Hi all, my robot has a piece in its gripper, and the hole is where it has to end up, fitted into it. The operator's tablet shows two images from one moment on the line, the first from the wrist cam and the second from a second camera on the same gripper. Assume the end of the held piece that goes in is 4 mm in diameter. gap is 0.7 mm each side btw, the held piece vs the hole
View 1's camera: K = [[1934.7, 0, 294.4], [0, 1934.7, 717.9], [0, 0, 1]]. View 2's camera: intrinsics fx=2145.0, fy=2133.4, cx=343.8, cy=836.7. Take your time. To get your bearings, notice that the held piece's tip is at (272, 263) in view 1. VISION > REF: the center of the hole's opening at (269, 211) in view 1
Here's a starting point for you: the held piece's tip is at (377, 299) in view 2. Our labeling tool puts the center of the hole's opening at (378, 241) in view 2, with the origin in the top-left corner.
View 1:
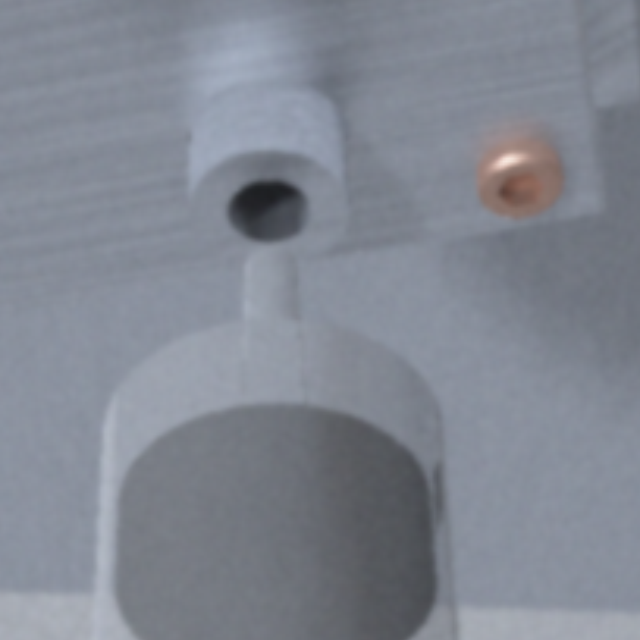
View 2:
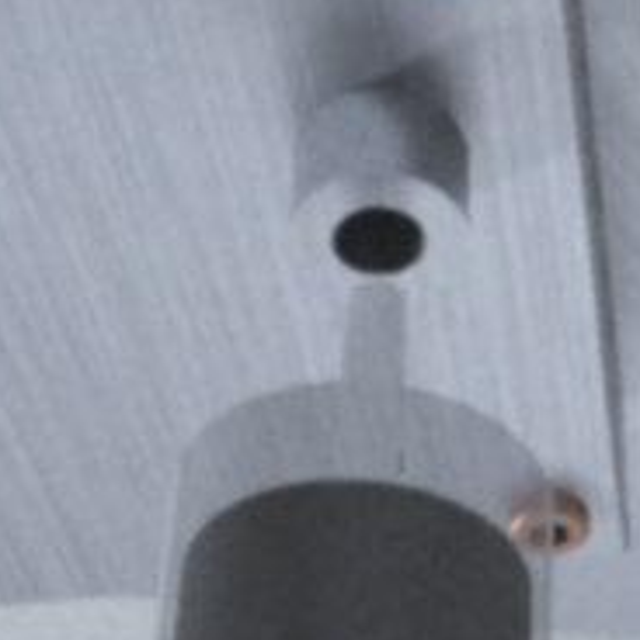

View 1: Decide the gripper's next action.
Swing the piece's tail end 2° to the far side, pivoting on its tip. Then slide it straight in.
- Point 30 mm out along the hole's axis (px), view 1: (272, 593)
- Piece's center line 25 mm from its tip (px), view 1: (275, 577)
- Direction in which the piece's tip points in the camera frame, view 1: [-0.02, -0.83, 0.55]
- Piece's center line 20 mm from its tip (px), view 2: (356, 588)
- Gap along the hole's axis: 4.6 mm
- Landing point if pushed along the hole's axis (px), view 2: (378, 239)
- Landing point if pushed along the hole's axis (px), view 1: (271, 211)

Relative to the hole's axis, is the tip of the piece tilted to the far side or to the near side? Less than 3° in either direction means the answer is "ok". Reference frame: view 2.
ok

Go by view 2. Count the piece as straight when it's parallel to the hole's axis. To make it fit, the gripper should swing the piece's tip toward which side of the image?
Left

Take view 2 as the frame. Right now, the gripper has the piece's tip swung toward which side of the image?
Right
